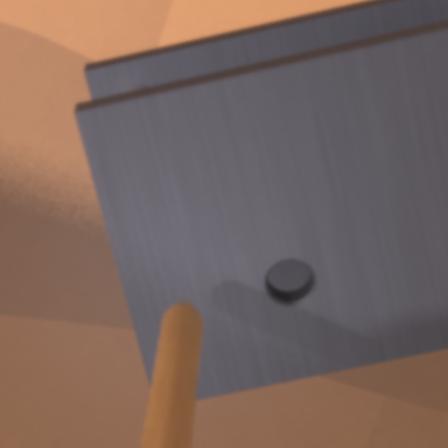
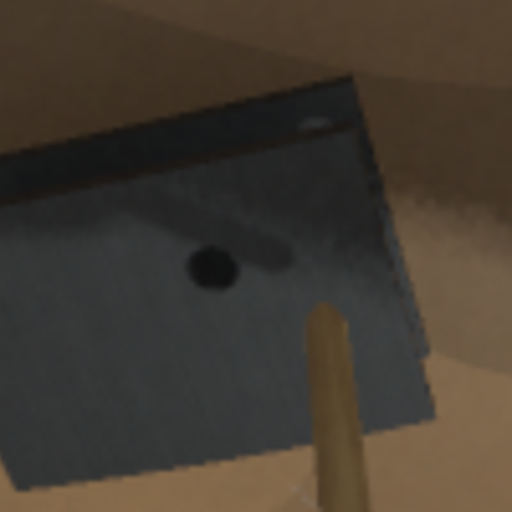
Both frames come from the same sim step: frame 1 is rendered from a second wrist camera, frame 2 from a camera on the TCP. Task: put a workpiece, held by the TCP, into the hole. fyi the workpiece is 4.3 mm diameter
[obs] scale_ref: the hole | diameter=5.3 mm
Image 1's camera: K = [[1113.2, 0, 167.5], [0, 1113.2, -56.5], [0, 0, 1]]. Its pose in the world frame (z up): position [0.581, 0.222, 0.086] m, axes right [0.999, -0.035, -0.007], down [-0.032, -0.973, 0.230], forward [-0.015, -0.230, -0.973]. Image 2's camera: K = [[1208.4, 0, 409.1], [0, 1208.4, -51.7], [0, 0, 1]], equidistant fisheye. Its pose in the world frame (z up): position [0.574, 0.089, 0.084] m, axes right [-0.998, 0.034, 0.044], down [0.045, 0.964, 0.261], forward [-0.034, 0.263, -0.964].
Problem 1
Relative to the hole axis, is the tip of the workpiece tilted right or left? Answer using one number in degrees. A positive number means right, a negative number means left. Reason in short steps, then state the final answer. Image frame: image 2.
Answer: Tip at [323, 311]
20 mm back along its center line: [337, 438]
If it were straight, that would be at [320, 430]
The difference has a component of 18.4 px right
At about 11.41 px/mm, that's 18.4 / 11.41 = 1.6 mm
Its back end leans asin(1.6 / 20) = 5° that way, so its tip points left
So: -5
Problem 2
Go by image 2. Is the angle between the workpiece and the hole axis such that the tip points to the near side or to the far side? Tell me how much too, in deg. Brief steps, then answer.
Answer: Tip at [323, 311]
20 mm back along its center line: [337, 438]
If it were straight, that would be at [320, 430]
The difference has a component of 6.2 px to the far side
At about 8.77 px/mm, that's 6.2 / 8.77 = 0.7 mm
Its back end leans asin(0.7 / 20) = 2° that way, so its tip points to the near side
So: 2 deg to the near side
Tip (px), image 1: [184, 310]
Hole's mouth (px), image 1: [290, 282]
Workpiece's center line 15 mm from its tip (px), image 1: [173, 391]
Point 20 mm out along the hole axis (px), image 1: [311, 391]
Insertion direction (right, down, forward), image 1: [0.01, -0.23, 0.97]
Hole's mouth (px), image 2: [211, 270]
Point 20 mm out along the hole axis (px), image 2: [190, 377]
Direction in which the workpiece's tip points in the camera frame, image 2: [-0.12, -0.30, 0.95]
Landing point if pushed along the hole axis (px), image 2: [325, 276]
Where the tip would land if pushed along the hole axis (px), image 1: [184, 276]
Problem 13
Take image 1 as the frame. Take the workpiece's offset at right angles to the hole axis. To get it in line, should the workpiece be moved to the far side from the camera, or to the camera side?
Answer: To the far side from the camera, 2.0 mm.
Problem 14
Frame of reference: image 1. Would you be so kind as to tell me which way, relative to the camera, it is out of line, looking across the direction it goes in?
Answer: Toward the camera
